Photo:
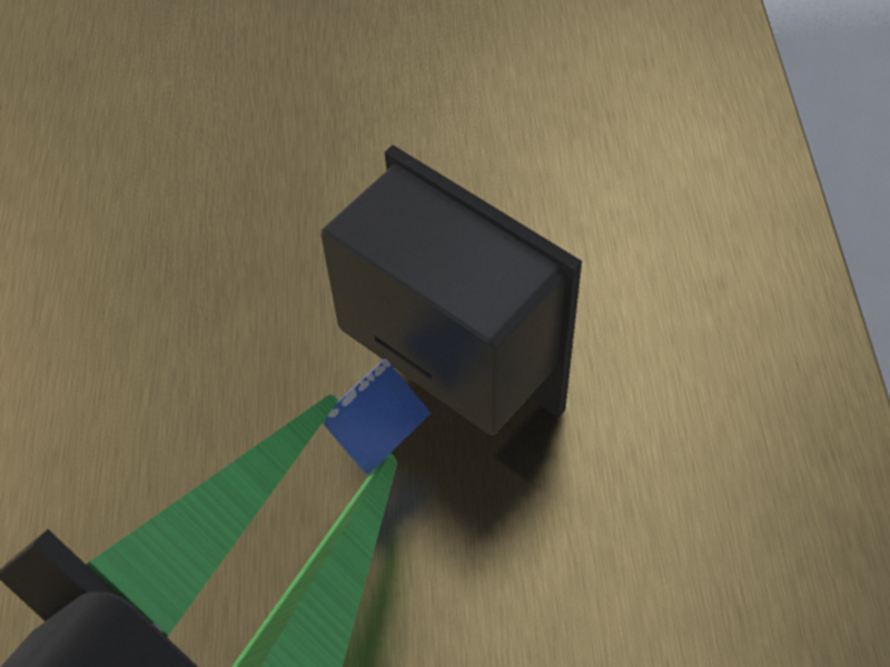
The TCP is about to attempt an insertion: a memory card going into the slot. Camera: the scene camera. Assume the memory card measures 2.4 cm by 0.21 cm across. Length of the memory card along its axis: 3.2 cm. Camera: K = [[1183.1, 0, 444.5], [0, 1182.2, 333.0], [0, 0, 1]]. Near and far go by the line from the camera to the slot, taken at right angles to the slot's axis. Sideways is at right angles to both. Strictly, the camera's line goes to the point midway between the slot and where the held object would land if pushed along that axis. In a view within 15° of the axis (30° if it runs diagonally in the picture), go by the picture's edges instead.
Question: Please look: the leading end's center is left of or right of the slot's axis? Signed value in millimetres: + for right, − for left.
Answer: 7.8
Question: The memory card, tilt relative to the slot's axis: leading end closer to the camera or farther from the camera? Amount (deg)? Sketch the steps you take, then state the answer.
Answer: If it were straight, the memory card would be seen about 69° from end-on
It's seen about 63° from end-on
Its rear end leans 69 - 63 = 6° closer to the camera, so its leading end points farther from the camera
So: 6° farther
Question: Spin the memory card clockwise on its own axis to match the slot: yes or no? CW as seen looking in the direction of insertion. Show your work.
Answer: Across its leading end, its midline runs from (384, 358) to (429, 413)
Matched to the slot, that would run from (380, 367) to (434, 405)
So it's rolled about 34° clockwise
So: No
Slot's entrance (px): (402, 357)
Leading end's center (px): (407, 386)
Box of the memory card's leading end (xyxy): [383, 358, 431, 413]
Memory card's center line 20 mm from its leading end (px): (367, 423)
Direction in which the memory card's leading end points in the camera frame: [0.63, -0.59, 0.50]
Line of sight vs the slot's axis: 68°
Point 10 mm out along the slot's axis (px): (383, 377)
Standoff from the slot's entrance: 4.9 mm
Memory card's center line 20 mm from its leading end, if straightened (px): (367, 426)
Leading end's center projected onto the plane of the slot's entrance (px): (416, 376)
